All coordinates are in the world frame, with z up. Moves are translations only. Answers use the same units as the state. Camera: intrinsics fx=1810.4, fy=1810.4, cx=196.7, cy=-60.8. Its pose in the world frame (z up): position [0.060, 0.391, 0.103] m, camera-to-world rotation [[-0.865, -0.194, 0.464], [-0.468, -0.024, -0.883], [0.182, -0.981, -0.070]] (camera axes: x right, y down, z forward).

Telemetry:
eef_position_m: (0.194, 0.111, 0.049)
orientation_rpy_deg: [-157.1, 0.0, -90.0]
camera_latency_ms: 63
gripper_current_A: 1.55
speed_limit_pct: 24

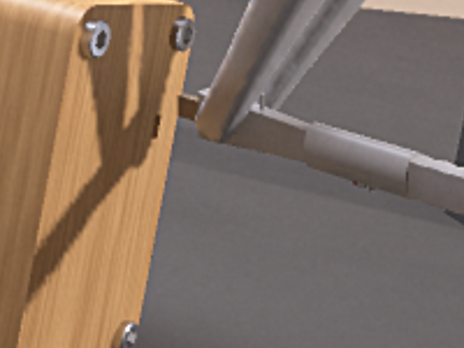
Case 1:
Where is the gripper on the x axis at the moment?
0.194 m
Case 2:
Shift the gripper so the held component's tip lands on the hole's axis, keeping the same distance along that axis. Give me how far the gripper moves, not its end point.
(0.000, 0.000, -0.005)
